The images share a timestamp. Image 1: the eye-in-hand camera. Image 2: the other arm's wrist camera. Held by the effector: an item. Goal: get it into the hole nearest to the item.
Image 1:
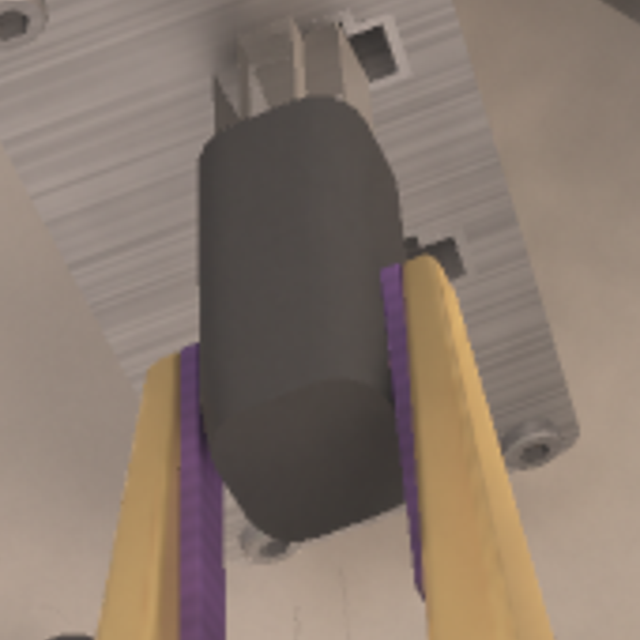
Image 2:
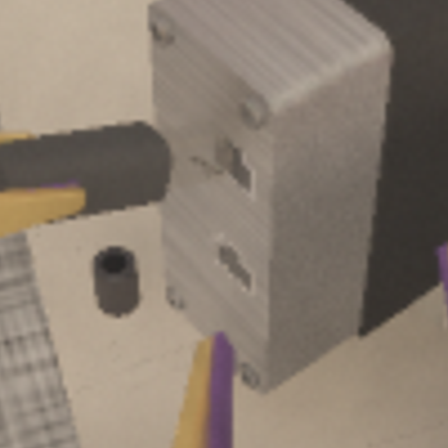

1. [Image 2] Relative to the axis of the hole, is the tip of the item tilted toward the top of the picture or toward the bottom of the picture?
down
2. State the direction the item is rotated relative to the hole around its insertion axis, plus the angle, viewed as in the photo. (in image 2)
counterclockwise, 8°
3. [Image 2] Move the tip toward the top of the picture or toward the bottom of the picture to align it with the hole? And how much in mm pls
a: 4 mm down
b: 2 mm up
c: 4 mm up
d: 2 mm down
a
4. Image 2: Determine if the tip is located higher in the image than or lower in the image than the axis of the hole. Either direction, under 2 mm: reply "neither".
higher
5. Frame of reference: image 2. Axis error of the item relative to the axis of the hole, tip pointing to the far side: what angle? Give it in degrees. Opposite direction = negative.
+10
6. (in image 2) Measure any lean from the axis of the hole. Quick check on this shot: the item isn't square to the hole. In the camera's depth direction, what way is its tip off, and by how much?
Away from the camera, 10°
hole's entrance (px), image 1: (326, 71)
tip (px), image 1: (290, 74)
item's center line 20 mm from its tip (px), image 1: (300, 211)
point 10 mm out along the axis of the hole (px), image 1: (356, 156)
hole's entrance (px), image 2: (233, 166)
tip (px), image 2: (216, 150)
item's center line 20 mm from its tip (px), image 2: (130, 165)
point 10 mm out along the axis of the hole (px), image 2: (193, 188)
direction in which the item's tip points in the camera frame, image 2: [0.77, -0.11, 0.63]
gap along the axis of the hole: 2 mm
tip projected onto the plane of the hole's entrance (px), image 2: (224, 146)
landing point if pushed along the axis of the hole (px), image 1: (285, 57)
